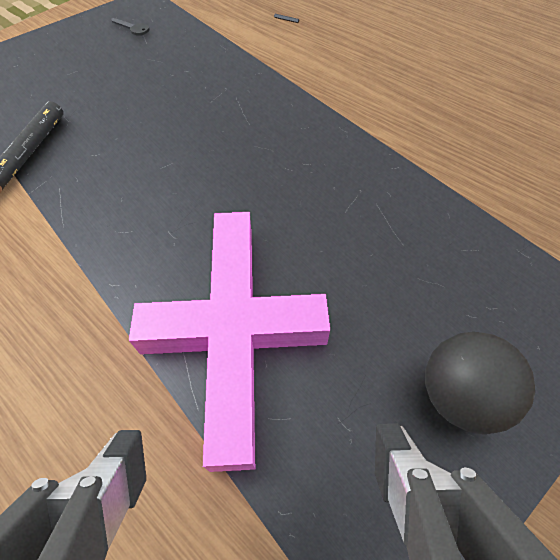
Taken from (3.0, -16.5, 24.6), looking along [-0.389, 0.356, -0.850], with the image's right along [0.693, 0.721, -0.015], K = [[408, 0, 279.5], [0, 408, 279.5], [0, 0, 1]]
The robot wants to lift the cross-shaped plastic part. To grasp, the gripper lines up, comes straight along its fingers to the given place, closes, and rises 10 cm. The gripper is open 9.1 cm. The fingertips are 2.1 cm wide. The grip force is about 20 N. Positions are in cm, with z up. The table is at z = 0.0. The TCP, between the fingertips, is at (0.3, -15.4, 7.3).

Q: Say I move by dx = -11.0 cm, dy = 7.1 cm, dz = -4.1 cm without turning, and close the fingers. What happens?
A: The fingers miss it, and close on air.
